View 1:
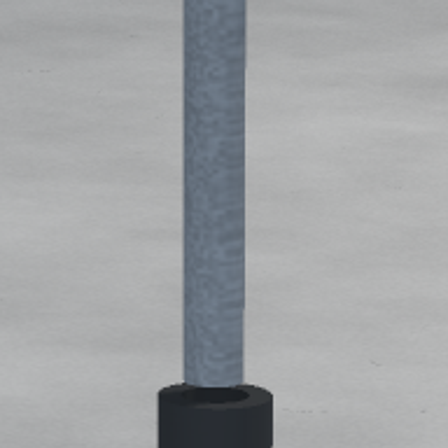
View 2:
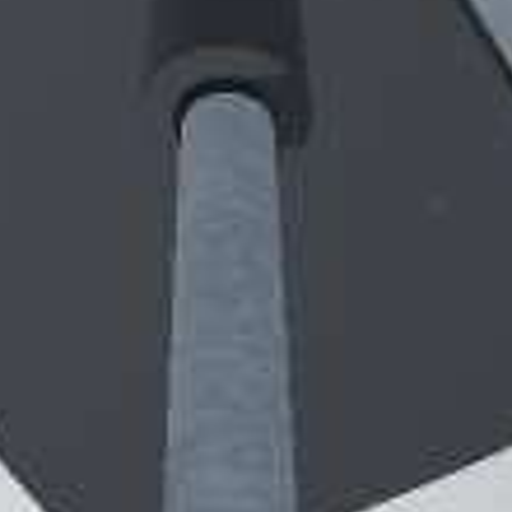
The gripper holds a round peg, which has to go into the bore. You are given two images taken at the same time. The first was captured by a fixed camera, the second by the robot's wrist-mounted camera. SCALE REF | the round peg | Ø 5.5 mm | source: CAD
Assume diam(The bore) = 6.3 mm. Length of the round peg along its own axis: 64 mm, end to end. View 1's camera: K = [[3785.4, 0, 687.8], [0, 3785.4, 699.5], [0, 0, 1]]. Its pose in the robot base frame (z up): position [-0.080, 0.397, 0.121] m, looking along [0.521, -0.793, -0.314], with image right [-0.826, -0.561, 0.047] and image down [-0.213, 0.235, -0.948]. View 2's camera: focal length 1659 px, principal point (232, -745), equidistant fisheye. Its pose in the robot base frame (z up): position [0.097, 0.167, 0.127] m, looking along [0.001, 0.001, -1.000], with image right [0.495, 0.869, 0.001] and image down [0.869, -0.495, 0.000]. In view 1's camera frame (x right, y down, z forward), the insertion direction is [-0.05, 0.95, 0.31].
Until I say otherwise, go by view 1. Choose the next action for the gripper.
It's lined up and straight, so guide it straight in.
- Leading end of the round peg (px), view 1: (213, 380)
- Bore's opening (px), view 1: (215, 394)
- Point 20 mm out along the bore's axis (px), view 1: (216, 177)
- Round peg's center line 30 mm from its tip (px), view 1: (214, 50)
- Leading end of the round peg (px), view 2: (227, 131)
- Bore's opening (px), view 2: (225, 119)
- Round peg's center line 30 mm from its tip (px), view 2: (229, 451)
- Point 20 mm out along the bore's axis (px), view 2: (223, 309)
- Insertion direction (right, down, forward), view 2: [0.00, 0.00, 1.00]
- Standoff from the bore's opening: 1.4 mm
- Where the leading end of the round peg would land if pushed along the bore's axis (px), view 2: (227, 120)
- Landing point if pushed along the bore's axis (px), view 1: (213, 394)
